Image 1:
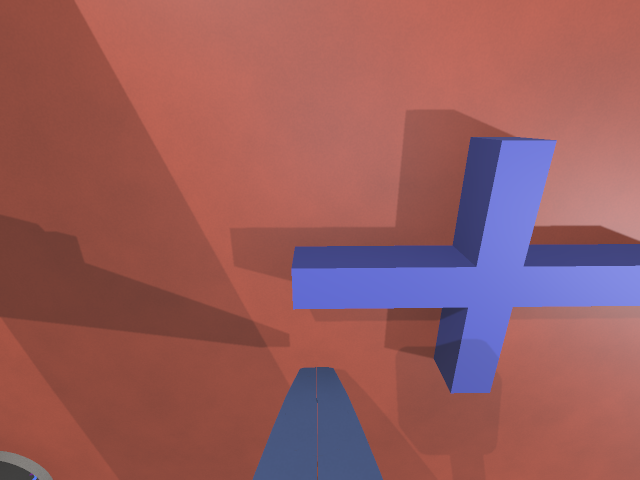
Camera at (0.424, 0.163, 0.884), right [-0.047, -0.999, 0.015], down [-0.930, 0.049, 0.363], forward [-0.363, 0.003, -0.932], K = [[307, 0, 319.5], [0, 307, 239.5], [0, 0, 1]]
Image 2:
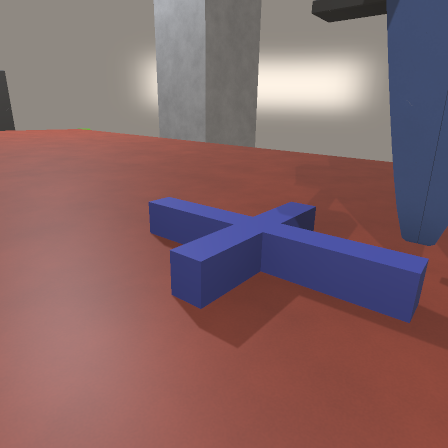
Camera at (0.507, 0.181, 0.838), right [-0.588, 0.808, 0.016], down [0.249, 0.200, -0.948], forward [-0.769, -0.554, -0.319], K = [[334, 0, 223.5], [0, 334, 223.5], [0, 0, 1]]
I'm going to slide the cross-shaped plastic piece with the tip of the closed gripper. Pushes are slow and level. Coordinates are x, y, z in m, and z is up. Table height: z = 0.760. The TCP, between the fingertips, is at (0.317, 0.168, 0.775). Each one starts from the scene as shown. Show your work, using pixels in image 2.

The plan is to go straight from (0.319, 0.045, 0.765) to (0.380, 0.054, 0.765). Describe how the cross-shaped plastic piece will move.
Center of mass: (256, 242)
Path: (224, 216) to (174, 244)
Looking along the push, its line passes 0.046 m right of the center of mass.
Pushing on the right turns it counterclockwise.
Answer: It slides, and turns counterclockwise by about 25° (seen from above).

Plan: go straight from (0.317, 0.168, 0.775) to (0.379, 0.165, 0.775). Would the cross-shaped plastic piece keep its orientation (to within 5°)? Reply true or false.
Center of mass: (256, 242)
Path: (418, 241) to (387, 288)
Looking along the push, its line passes 0.069 m left of the center of mass.
Pushing on the left turns it clockwise.
Answer: false

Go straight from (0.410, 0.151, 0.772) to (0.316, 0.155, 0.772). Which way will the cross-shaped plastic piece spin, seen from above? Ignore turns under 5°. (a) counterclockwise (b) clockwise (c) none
Center of mass: (256, 242)
Path: (319, 318) to (390, 241)
Looking along the push, its line passes 0.056 m right of the center of mass.
Pushing on the right turns it counterclockwise.
Answer: a

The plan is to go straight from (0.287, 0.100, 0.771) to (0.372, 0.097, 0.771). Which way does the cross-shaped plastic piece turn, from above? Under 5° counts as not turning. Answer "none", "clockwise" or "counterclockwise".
Center of mass: (256, 242)
Path: (314, 213) to (244, 248)
The line of the push goes through the center of mass.
That leaves almost no lever to turn it.
Answer: none

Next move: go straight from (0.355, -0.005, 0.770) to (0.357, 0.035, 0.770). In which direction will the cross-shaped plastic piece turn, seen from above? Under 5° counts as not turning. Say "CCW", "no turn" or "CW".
Center of mass: (256, 242)
Path: (138, 209) to (177, 220)
Looking along the push, its line passes 0.001 m left of the center of mass.
That leaves almost no lever to turn it.
Answer: no turn
